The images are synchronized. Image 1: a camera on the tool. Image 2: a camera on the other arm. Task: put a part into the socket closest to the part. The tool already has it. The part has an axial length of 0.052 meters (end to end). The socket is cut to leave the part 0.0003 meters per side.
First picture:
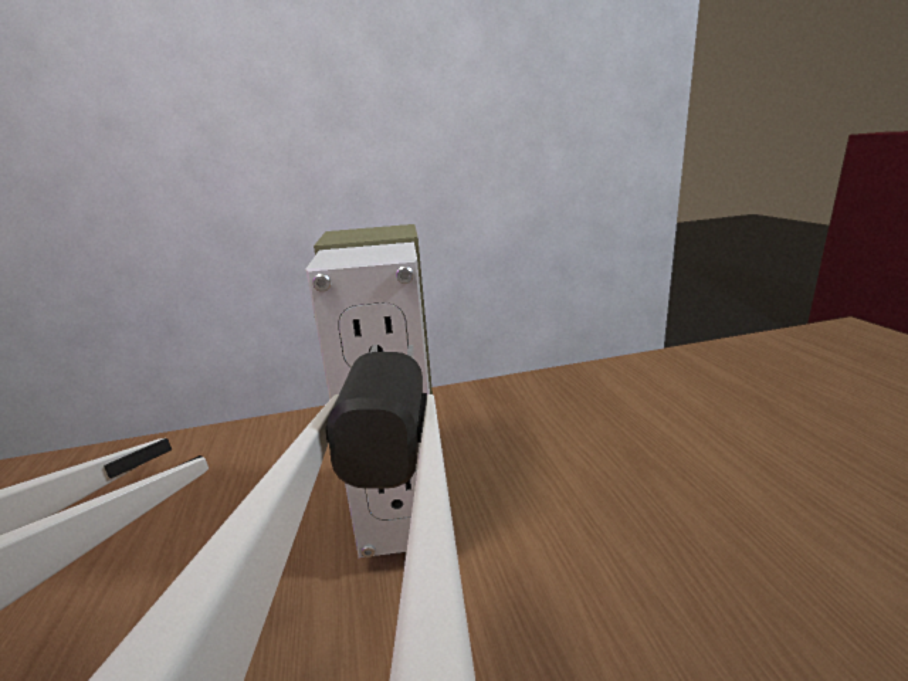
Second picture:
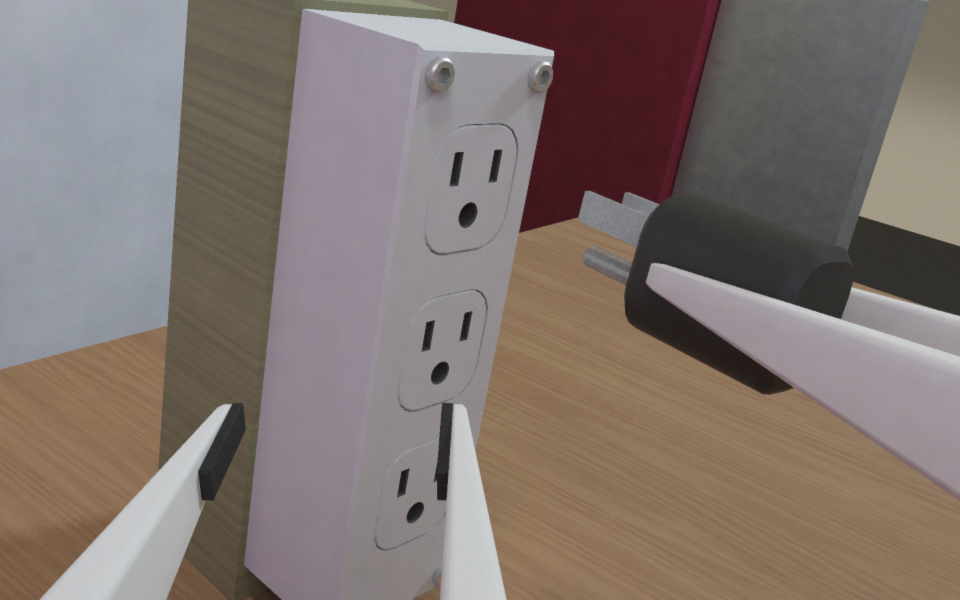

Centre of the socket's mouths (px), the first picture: (374, 338)
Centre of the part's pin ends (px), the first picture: (394, 365)
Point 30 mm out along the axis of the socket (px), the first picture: (371, 368)
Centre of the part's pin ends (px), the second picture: (596, 229)
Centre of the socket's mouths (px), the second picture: (472, 190)
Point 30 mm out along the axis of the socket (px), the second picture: (578, 233)
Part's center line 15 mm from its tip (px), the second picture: (650, 253)
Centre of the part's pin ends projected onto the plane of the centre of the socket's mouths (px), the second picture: (496, 188)
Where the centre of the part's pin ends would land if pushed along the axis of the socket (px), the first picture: (394, 336)
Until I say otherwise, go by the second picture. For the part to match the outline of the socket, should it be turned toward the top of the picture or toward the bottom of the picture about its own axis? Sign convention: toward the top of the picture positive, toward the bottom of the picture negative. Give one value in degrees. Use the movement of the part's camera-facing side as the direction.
-3.8
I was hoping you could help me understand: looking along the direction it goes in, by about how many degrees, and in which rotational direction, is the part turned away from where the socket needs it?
3.8° clockwise
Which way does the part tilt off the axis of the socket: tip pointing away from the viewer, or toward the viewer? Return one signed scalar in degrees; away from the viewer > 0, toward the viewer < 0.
6.2
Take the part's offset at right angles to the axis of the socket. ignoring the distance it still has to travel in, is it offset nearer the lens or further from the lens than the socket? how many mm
further from the lens, 7.8 mm
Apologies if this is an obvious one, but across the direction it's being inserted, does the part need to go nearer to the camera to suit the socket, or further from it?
nearer
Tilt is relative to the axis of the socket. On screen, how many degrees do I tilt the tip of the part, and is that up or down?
1.7°, down
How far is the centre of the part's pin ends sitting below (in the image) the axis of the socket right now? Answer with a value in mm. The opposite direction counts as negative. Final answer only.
-2.3
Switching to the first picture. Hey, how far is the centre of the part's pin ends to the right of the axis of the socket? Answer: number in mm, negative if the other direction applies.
8.1
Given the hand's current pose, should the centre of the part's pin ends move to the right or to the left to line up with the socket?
Left
